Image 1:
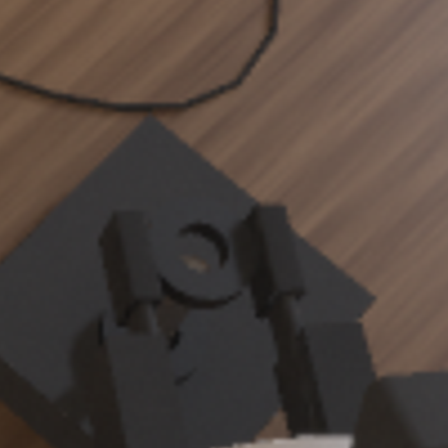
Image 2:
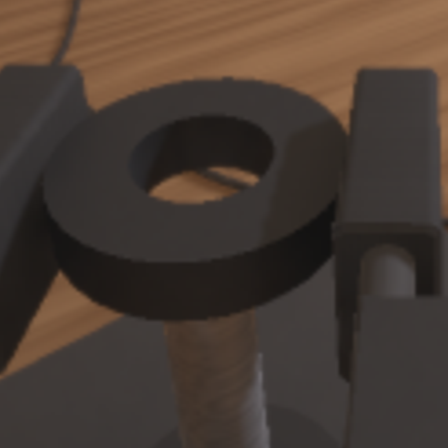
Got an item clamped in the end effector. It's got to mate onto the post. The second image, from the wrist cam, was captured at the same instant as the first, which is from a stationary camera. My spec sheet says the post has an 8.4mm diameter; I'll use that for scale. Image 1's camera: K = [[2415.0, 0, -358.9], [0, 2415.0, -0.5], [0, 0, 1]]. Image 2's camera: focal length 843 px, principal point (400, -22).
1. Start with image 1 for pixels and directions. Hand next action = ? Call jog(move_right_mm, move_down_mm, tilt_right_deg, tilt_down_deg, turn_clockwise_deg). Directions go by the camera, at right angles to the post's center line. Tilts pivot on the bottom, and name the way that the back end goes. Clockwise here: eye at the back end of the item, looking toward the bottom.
jog(0.1, 2.6, -2, 0, 0)
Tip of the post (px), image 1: (195, 269)
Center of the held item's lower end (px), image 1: (194, 258)
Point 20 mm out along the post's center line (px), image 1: (218, 232)
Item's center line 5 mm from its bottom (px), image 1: (200, 249)
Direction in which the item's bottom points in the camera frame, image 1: [-0.11, 0.51, 0.86]
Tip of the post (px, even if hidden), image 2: (199, 235)
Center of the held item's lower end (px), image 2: (207, 211)
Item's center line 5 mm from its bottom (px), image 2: (203, 166)
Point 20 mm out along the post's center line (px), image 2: (174, 35)
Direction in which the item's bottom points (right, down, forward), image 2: [-0.03, 0.91, 0.42]
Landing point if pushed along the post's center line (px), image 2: (207, 216)
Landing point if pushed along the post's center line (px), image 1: (193, 259)
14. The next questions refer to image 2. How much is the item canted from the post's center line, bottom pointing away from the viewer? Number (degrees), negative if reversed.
1
